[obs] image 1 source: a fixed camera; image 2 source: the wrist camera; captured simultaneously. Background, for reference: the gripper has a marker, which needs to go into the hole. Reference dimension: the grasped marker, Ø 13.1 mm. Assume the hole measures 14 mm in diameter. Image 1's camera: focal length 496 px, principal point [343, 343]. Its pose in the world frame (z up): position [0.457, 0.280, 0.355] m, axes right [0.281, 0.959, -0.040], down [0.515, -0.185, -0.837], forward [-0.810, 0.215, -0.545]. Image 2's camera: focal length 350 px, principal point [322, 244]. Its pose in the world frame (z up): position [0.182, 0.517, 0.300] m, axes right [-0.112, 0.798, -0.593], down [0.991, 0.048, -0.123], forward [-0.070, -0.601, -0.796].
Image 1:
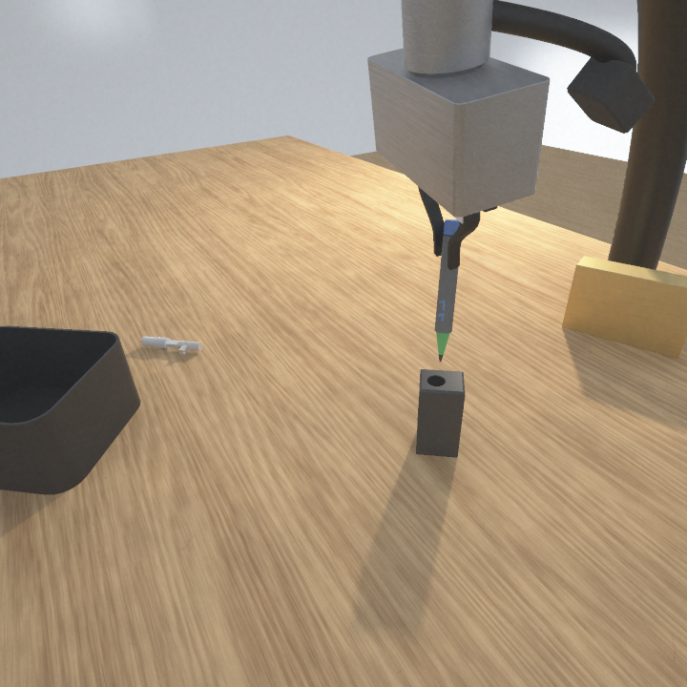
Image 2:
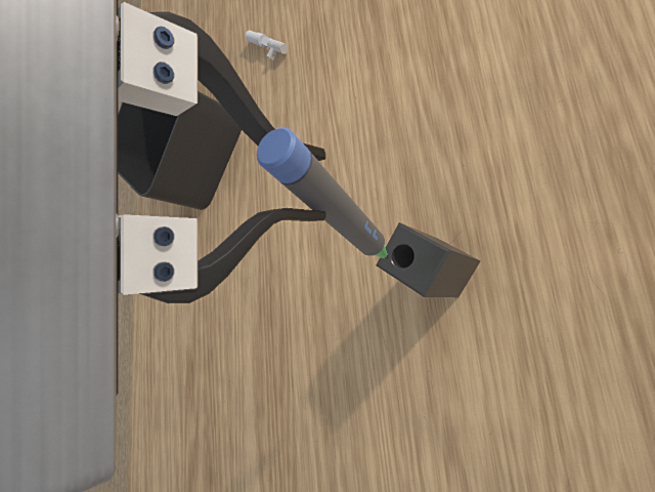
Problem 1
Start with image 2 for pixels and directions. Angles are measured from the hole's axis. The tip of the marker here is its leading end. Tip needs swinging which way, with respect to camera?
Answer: Toward the camera.
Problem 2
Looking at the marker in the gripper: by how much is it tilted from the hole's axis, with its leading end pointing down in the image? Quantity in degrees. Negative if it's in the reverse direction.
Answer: 13
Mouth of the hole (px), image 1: [436, 380]
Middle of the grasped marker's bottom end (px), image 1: [440, 361]
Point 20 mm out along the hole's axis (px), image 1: [437, 360]
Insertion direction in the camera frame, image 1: [0.04, 0.84, 0.55]
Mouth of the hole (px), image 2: [402, 256]
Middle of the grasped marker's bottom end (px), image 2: [387, 258]
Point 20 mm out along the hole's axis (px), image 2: [387, 252]
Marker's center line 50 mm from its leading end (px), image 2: [351, 223]
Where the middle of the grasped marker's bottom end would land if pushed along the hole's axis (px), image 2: [402, 261]
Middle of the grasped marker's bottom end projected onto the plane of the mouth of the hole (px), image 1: [438, 382]
